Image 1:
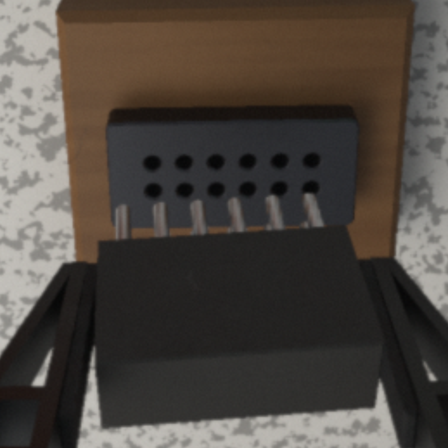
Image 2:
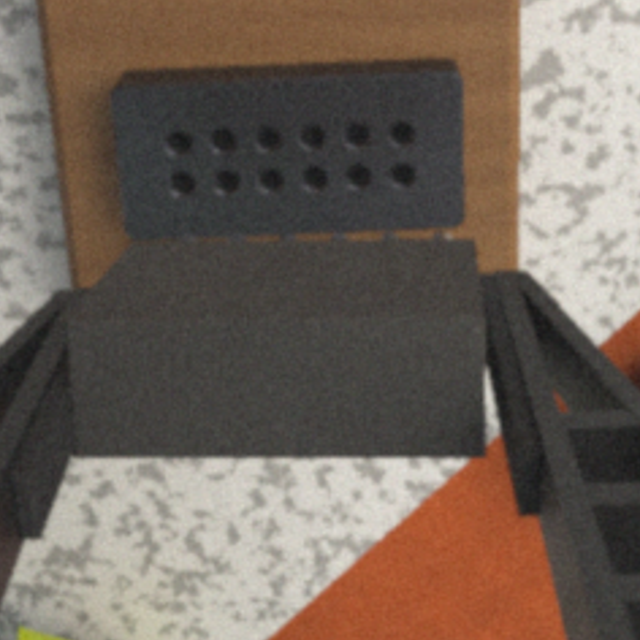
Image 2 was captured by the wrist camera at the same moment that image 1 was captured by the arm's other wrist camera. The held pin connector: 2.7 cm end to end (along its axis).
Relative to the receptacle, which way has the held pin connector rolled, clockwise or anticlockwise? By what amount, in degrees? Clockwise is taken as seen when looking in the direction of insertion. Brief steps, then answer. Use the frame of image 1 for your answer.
Across its leading end, its midline runs from (124, 224) to (307, 212)
Matched to the receptacle, that would run from (124, 224) to (307, 212)
So it's rolled about 0°
Answer: 0°
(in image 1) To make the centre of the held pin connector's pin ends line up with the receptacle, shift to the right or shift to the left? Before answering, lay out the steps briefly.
Leading end at (216, 218), receptacle at (232, 176)
Gap along the axis ≈ 18.0 mm
Pushed straight in, it lands at (213, 154)
Its miss has a component of 17.6 px to the left
Scale that way ≈ 6.29 px/mm
Offset = 17.6 / 6.29 = 2.8 mm
Answer: Right
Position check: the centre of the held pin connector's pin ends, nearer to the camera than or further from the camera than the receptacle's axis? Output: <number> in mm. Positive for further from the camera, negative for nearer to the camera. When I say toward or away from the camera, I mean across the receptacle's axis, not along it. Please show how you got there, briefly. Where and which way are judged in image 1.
Image 1: leading end at (216, 218), receptacle at (232, 176)
Image 2: leading end at (314, 267), receptacle at (291, 159)
Let g be the gap along the axis, d the offset away from image 1's camera, and s the offset to the right in image 1
s ≈ -2.8 mm
In image 1 it looks 5.5 mm out along the axis: 0.51 g + 0.86 d + 0.02 s = 5.5
In image 2 it looks 10.3 mm out along the axis: 0.39 g - 0.9 d + 0.2 s = 10.3
Solving: g = 18.1 mm, d = -4.2 mm
Answer: -4.2
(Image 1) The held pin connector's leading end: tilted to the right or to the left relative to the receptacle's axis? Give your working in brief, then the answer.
Leading end at (216, 218)
20 mm back along its center line: (233, 336)
If it were straight, that would be at (220, 316)
The difference has a component of 11.4 px to the right
At about 8.56 px/mm, that's 11.4 / 8.56 = 1.3 mm
Its tail end leans asin(1.3 / 20) = 4° that way, so its leading end points to the left
Answer: Left
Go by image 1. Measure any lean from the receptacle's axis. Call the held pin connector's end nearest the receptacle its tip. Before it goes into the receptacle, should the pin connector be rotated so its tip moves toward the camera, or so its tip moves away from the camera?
It should be rotated so its tip moves away from the camera.
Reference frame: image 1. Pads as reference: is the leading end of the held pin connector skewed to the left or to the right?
Left
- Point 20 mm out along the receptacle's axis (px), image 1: (238, 252)
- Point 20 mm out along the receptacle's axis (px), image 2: (280, 240)
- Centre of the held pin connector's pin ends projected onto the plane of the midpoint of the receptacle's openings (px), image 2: (319, 191)
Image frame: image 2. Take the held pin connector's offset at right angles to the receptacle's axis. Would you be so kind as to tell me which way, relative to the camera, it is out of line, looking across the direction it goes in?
Away from the camera
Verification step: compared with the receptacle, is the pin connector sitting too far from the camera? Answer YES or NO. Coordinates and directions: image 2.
YES
